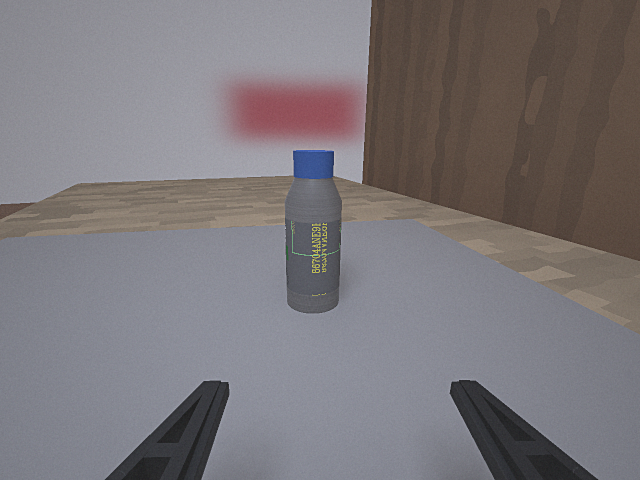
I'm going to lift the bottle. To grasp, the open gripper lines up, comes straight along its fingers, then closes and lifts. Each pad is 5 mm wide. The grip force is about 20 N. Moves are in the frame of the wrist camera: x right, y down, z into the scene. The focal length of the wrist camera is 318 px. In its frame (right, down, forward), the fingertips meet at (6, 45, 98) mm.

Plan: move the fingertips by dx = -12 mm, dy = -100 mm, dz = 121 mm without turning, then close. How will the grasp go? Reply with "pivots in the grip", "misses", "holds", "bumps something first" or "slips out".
holds

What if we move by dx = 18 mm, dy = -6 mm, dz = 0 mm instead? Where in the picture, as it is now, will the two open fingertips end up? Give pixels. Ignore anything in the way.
(288, 366) and (508, 366)

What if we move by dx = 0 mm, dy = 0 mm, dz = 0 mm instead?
(229, 387) and (449, 387)

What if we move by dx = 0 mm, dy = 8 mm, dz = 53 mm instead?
(261, 352) and (404, 352)
